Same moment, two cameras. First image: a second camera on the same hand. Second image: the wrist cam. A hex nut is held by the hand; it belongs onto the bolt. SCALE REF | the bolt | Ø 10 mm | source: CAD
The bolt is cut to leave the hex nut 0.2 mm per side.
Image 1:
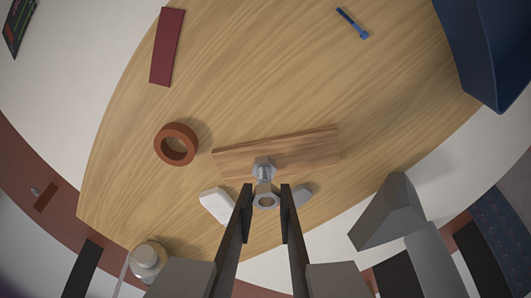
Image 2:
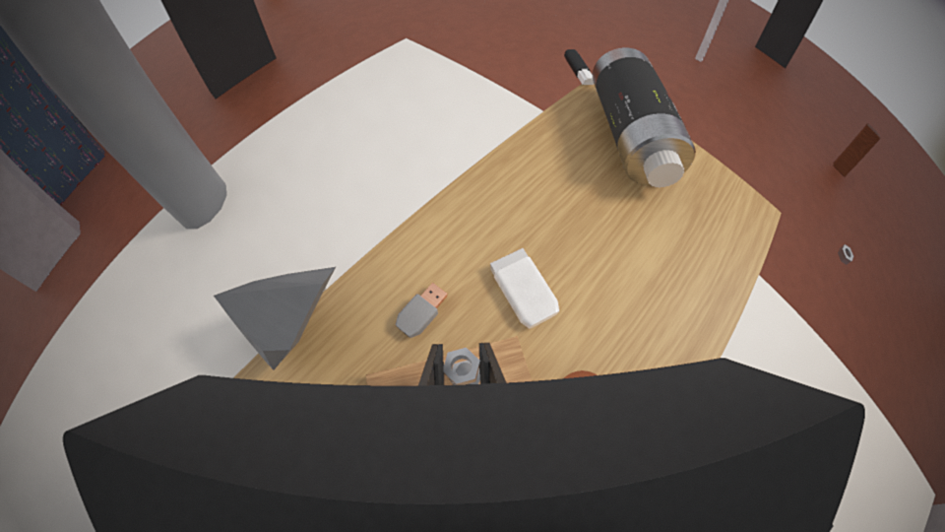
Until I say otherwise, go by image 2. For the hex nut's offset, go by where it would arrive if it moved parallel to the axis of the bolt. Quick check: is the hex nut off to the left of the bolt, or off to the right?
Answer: It's off to the left.
